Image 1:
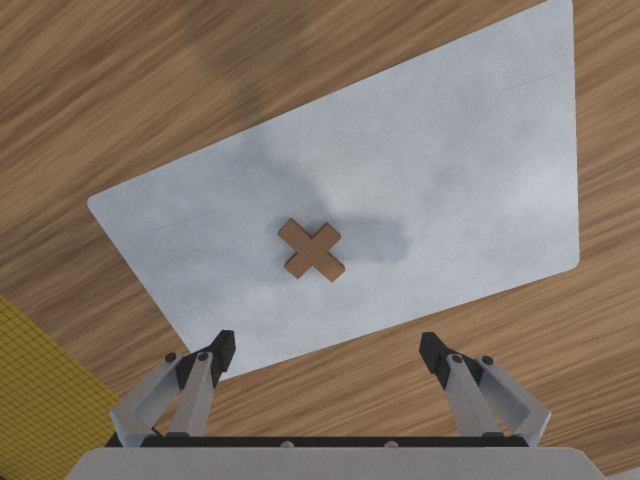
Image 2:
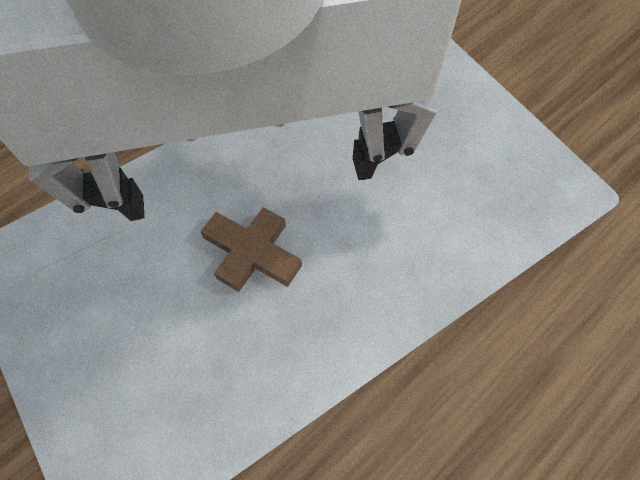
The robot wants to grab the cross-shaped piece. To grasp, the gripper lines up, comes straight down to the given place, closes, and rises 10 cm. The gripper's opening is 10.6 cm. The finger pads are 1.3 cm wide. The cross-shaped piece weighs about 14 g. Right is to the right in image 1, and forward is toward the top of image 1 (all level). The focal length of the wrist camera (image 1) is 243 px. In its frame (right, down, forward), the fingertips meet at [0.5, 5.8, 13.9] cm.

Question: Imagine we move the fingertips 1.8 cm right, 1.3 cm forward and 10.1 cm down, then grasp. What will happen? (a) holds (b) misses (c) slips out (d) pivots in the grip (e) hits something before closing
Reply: a

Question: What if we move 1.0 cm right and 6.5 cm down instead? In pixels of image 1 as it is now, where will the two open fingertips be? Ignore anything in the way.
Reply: [271, 283] and [399, 285]

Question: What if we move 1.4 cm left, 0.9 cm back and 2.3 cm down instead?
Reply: [227, 326] and [384, 328]
